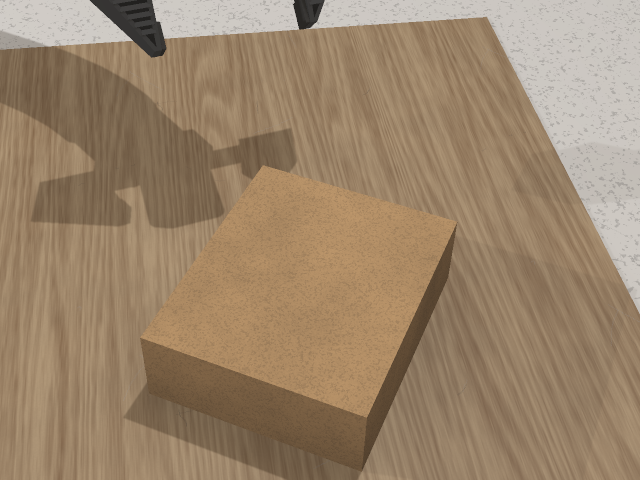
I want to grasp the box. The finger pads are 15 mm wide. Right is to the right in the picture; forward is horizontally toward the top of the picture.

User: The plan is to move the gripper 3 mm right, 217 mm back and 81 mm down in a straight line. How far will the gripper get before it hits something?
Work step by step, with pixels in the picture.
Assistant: Path of the gripper's tip: (235, 39) to (217, 479)
Height above the table: 95 mm to 14 mm
After 137 mm, a finger hits the box at (302, 258).
Answer: About 137 mm
